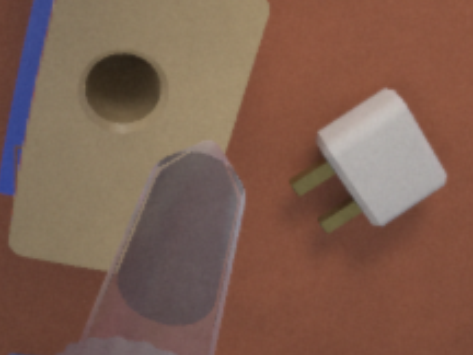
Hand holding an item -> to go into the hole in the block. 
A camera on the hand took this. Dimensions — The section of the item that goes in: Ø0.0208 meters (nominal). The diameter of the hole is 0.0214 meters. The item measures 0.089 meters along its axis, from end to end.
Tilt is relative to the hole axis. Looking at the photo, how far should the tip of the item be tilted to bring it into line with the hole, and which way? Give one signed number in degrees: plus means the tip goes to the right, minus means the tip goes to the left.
-18°
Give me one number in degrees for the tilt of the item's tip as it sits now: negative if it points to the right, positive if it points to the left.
-18°
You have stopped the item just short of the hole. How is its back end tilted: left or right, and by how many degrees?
Left, 18°
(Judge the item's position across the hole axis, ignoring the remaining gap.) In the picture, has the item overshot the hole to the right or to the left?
It has overshot to the right.
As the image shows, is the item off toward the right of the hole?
Yes
